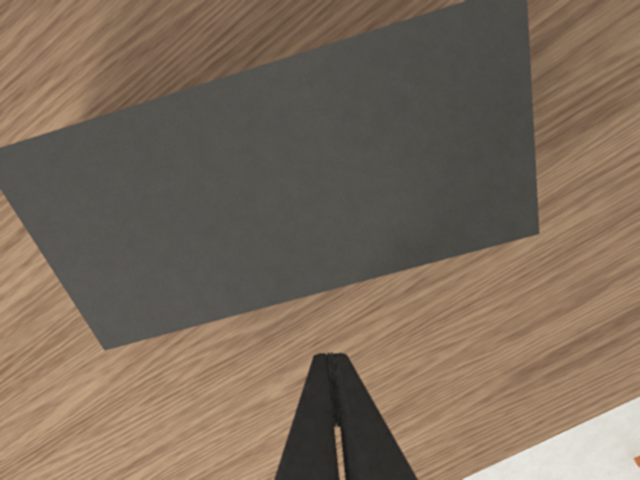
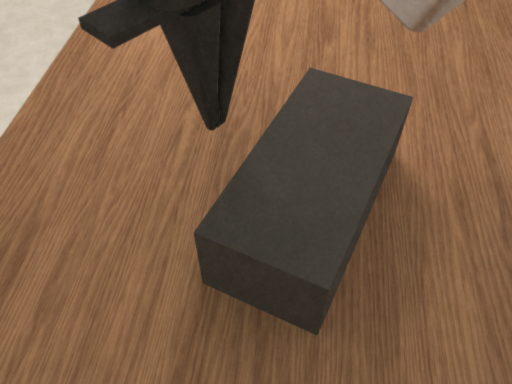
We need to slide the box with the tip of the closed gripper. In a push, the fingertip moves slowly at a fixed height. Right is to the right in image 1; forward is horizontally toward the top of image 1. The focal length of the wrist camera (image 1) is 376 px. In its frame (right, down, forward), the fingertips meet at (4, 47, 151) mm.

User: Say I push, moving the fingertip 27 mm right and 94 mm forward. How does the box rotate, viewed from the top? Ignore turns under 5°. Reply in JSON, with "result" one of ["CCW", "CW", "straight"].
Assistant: {"result": "CCW"}

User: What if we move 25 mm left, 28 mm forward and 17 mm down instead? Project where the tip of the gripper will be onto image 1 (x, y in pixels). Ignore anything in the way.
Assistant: (268, 275)

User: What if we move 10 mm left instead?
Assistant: (304, 357)

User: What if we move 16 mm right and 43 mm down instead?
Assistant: (356, 298)

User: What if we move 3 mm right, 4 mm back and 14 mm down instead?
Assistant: (335, 343)

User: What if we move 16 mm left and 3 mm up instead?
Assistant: (290, 362)

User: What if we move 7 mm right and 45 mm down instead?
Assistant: (338, 297)
